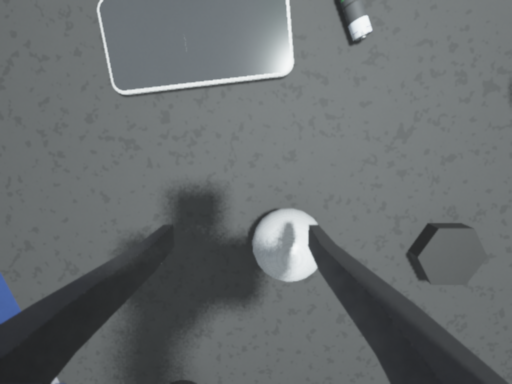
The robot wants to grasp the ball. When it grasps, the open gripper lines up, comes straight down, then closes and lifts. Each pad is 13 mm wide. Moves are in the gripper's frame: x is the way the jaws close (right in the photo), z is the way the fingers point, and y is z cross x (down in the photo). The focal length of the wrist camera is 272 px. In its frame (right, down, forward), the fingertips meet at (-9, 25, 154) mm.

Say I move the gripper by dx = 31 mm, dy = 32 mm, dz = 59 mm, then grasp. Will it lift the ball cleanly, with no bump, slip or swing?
Yes

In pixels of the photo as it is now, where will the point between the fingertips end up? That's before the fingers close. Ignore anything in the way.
(284, 247)

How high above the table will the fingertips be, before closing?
30 mm
